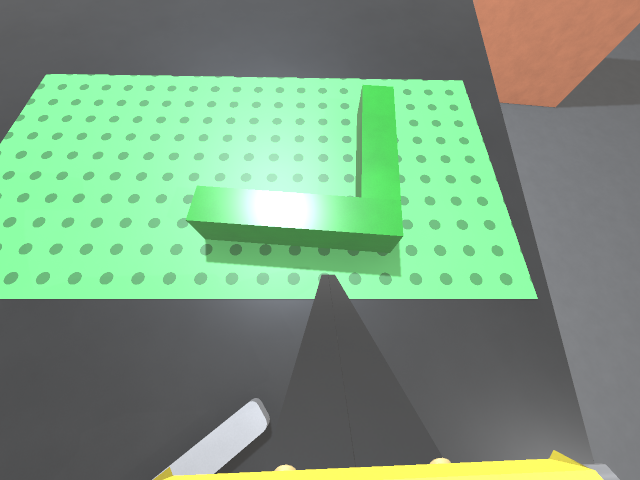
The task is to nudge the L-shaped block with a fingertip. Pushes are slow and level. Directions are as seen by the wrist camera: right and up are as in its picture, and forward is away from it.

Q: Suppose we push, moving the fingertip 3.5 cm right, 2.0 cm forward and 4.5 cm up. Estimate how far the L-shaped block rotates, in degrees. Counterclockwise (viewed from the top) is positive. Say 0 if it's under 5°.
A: 12

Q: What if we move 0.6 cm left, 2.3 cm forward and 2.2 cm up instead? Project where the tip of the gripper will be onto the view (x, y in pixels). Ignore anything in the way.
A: (319, 248)

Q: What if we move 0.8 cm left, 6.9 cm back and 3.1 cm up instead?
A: (314, 235)
